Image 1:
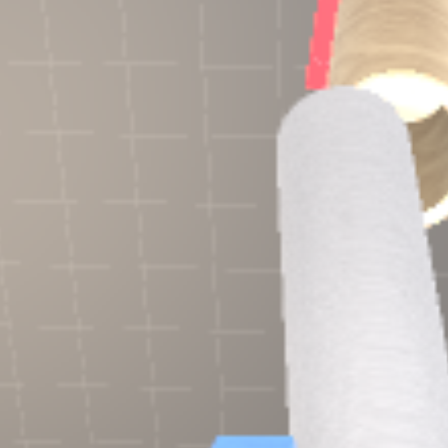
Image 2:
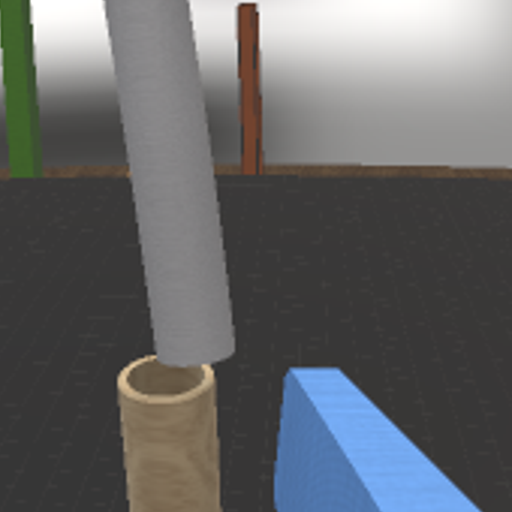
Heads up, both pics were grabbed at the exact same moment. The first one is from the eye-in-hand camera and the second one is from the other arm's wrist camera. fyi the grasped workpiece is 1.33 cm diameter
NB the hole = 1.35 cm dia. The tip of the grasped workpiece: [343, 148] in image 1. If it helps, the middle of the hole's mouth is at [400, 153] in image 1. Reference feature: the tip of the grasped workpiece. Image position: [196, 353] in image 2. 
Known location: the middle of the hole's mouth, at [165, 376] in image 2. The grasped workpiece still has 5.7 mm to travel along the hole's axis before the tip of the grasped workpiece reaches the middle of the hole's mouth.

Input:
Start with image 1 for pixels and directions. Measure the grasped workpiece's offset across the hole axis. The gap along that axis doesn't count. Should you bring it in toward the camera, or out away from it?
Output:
Out away from it

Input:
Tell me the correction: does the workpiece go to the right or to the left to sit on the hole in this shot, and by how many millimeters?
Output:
To the right, 5.8 millimeters

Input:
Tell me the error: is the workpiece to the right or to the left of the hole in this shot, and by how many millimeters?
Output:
To the left, 5.8 millimeters

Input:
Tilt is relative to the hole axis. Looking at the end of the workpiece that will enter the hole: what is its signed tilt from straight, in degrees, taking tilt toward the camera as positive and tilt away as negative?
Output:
10°

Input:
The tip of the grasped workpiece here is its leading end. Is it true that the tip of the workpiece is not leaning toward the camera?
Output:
No

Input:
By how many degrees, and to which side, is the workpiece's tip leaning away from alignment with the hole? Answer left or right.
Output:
5 degrees, left

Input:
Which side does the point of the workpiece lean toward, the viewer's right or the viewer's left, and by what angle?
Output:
The viewer's left, 5°
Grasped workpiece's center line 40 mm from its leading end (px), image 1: [367, 368]
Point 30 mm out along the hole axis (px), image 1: [400, 252]
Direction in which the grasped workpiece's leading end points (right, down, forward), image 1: [-0.07, -0.61, 0.79]
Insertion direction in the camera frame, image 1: [0.00, -0.46, 0.89]
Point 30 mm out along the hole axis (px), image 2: [152, 214]
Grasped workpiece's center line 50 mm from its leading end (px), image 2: [154, 54]
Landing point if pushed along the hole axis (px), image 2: [197, 382]
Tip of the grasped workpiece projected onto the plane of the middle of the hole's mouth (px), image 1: [344, 132]
